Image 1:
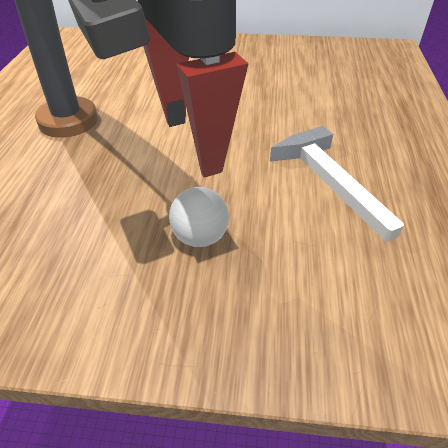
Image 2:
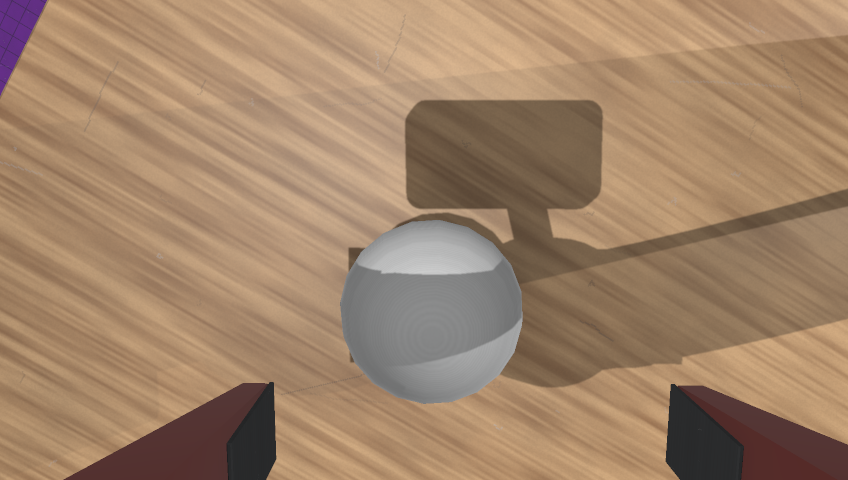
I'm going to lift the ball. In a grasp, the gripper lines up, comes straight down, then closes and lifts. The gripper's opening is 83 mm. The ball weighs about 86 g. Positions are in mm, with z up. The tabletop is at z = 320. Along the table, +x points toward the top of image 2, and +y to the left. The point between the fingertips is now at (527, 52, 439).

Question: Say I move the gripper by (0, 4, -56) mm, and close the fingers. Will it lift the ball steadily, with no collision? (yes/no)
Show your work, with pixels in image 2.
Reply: Open fingertips: (310, 338) and (578, 339)
Their height above the table: 63 mm
Way in: clear.
The fingers overlap it by 2 mm from their tips.
They meet a corner or a slope.
That's too steep for friction to hold.
Answer: no

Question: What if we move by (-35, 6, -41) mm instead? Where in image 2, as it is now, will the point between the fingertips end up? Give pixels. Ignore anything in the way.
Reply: (439, 472)

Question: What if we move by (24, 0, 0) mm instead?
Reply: (472, 313)

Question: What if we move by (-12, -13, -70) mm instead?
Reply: (492, 360)

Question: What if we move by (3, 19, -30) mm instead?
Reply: (390, 358)
